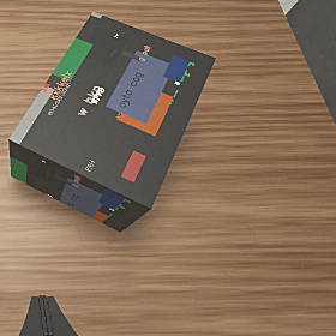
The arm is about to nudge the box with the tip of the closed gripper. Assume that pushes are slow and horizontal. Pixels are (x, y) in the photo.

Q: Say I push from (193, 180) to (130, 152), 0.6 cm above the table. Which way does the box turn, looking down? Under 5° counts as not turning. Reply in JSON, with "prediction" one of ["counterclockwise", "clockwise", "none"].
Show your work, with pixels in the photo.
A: In the photo, it goes mostly left.
The center of mass is at (106, 121). Projected to the push's height, it's at (99, 136).
The push's line passes through the center of mass.
Pushing left, through the center of mass, slides it with almost no turn.
Answer: {"prediction": "none"}
